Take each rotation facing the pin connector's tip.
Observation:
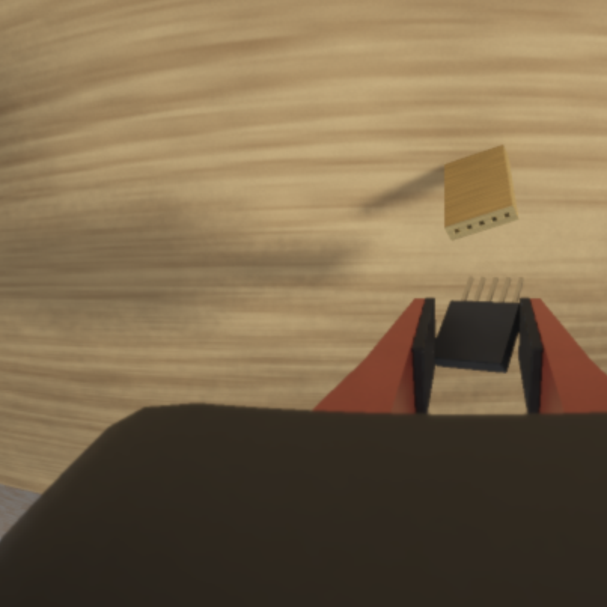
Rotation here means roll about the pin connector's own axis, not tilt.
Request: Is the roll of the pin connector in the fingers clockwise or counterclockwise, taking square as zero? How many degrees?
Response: 20.3° clockwise
